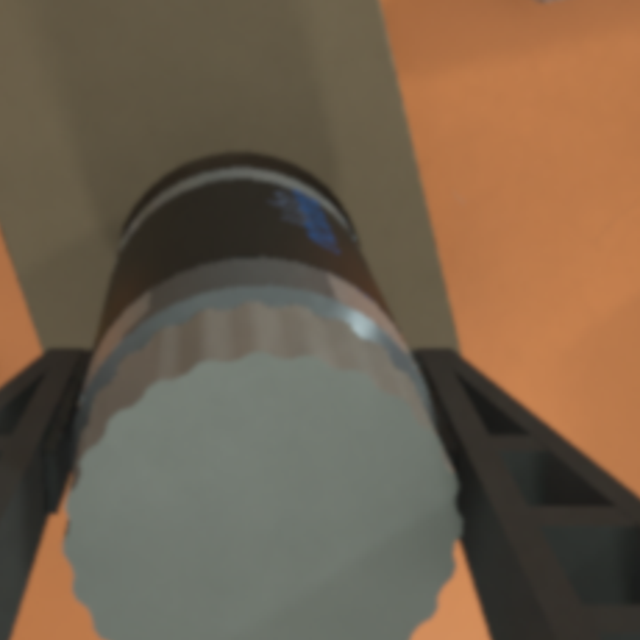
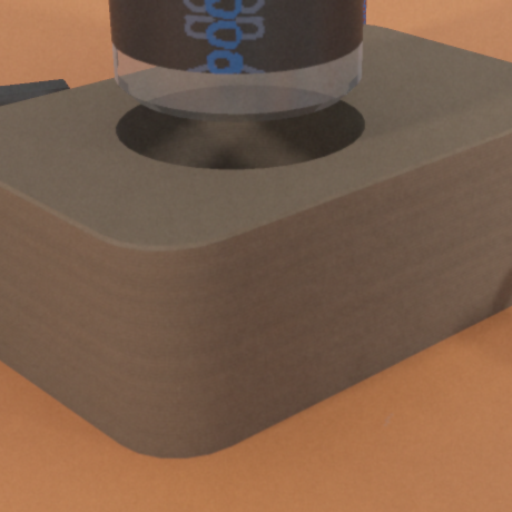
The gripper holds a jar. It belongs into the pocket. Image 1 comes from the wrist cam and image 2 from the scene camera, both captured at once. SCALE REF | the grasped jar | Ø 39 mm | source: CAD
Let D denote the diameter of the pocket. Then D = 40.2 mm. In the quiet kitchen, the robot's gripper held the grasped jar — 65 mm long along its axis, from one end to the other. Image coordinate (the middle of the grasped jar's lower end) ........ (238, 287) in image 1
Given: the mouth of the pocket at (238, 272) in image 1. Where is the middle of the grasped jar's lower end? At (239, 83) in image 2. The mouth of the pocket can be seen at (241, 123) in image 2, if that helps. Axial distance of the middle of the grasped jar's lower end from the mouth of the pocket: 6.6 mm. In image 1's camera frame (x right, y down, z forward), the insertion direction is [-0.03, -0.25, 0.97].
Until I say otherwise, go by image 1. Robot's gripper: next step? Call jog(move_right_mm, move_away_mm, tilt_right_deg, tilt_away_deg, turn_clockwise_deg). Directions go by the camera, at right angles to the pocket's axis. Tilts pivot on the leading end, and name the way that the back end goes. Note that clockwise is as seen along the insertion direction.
jog(0.1, 0.0, -1, 0, 0)
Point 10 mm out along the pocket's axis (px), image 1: (240, 295)
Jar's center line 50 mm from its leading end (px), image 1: (255, 453)
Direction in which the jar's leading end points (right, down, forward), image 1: [-0.05, -0.24, 0.97]
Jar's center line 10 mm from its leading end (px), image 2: (237, 21)
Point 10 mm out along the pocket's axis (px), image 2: (238, 63)
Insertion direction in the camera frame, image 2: [0.00, 0.87, 0.49]
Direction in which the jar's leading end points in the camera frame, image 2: [-0.02, 0.87, 0.49]
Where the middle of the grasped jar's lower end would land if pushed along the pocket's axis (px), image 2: (241, 123)
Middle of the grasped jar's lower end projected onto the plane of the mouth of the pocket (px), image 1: (237, 272)
